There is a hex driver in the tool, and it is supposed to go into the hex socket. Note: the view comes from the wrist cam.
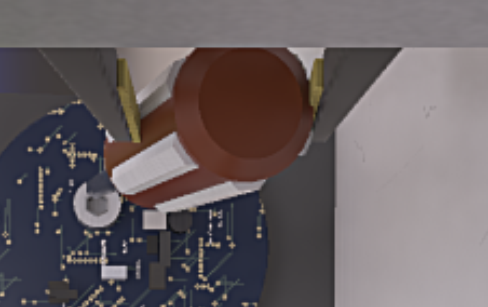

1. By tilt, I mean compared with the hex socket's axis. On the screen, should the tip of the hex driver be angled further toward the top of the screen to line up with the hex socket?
No
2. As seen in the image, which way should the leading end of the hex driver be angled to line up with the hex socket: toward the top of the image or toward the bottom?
bottom
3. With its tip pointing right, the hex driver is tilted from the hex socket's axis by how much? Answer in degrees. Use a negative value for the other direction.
-10
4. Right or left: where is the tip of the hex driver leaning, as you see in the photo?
left
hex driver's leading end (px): (95, 188)
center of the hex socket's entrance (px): (97, 203)
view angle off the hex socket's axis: 9°
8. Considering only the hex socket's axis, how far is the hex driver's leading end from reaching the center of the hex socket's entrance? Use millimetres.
Hard to tell from nearly end-on: about 12 to 46 mm. A look from the side would settle it.
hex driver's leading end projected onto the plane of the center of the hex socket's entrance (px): (97, 203)
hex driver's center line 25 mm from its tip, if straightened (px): (93, 171)
